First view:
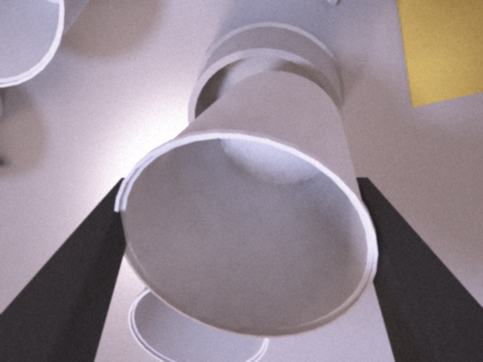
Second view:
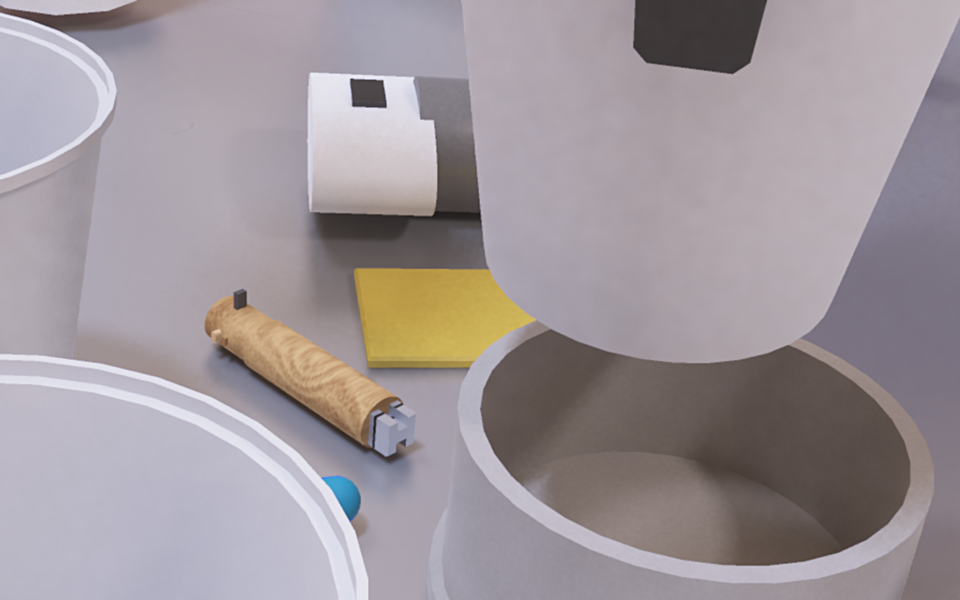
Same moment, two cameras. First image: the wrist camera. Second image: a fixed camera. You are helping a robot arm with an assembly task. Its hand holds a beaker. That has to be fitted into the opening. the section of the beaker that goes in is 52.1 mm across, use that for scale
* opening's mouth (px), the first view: [263, 124]
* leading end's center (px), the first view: [277, 132]
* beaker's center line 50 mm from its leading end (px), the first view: [254, 205]
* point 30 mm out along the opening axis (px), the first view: [257, 158]
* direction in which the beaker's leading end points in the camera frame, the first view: [0.21, -0.55, 0.81]
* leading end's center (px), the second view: [658, 257]
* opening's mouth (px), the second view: [693, 425]
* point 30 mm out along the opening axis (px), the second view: [728, 251]
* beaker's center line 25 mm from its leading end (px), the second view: [682, 107]
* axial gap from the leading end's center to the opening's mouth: 24 mm
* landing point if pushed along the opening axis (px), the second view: [635, 388]
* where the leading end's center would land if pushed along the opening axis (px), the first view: [281, 106]
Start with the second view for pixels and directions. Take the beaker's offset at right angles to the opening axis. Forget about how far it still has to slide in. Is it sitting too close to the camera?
No
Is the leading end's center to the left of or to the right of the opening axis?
left
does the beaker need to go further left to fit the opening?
no
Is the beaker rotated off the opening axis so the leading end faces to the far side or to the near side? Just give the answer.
far side
